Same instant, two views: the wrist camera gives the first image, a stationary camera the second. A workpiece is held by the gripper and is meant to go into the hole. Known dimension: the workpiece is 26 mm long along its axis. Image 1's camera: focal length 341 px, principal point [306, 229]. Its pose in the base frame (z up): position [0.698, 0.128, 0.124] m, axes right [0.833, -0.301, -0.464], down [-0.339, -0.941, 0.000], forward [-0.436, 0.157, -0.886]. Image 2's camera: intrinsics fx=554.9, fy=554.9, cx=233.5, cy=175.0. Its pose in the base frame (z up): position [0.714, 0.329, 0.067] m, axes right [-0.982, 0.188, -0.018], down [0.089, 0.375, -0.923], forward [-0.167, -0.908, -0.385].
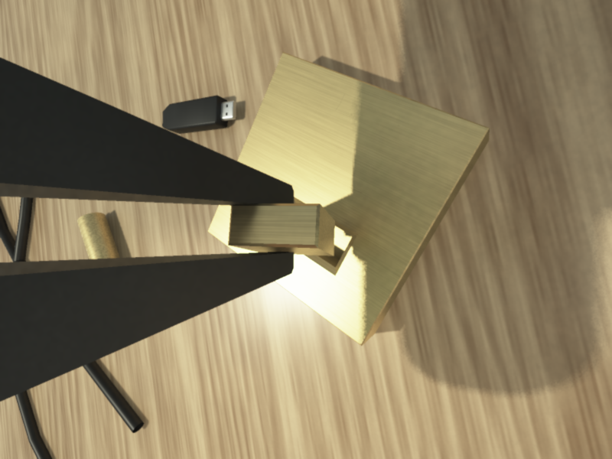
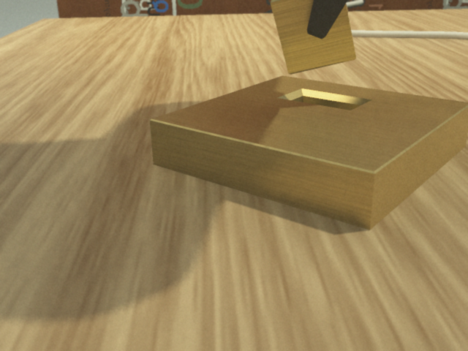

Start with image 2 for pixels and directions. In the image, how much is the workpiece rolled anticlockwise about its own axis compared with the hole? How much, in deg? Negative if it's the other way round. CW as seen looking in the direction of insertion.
29
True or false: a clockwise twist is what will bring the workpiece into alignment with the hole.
True
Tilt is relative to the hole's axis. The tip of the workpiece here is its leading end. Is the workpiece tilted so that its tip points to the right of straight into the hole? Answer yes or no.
yes
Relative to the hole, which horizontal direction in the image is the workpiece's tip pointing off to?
Right
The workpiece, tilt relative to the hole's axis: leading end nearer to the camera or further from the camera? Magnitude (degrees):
Further, 9 degrees
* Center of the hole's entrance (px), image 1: [312, 234]
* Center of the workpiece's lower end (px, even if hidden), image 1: [298, 237]
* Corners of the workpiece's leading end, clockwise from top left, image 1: [267, 222], [333, 223], [331, 253], [265, 251]
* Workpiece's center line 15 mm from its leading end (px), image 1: [285, 231]
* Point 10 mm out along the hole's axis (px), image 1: [299, 234]
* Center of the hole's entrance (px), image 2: [324, 98]
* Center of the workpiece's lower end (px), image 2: [322, 62]
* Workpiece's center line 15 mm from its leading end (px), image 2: [313, 21]
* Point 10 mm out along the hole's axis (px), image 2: [325, 70]
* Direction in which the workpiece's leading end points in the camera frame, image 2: [0.28, 0.84, 0.47]
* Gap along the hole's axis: 12.7 mm
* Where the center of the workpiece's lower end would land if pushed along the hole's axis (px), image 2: [320, 98]
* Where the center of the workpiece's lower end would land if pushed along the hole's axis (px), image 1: [315, 237]
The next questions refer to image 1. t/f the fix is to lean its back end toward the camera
false
